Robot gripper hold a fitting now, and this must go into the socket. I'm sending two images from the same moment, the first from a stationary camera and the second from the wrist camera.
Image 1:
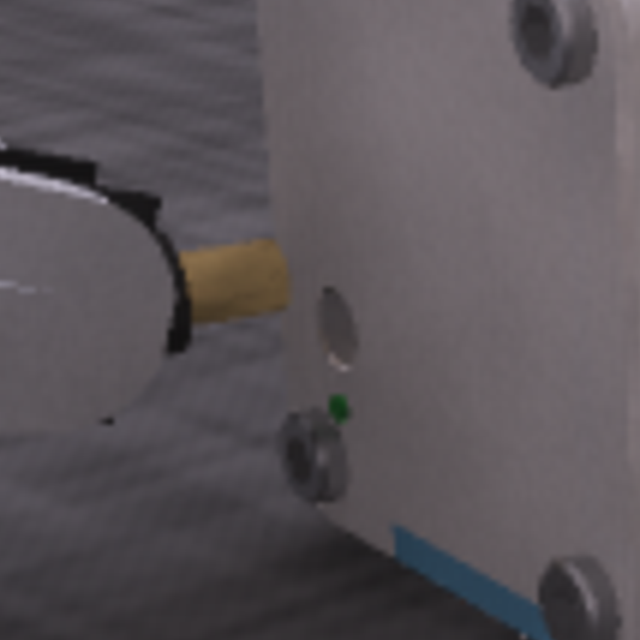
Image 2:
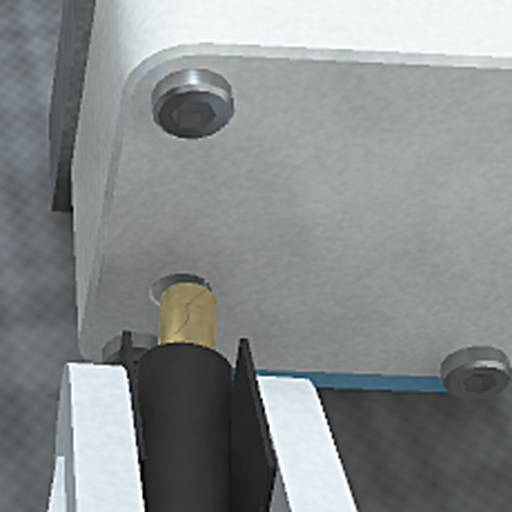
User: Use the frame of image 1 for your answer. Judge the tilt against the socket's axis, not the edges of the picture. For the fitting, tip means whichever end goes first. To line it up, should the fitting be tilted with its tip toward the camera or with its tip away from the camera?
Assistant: Tilt it 7° with its tip away from the camera.
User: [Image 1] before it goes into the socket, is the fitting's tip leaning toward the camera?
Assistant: yes
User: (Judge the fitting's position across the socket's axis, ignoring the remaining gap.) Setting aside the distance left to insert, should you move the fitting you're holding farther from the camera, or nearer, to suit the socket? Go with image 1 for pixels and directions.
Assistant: Farther
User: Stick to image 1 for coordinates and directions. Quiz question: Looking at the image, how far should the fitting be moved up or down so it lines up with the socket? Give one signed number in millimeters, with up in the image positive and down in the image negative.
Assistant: -4.2 mm
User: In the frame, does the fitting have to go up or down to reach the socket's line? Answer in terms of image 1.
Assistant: It has to go down in the frame.
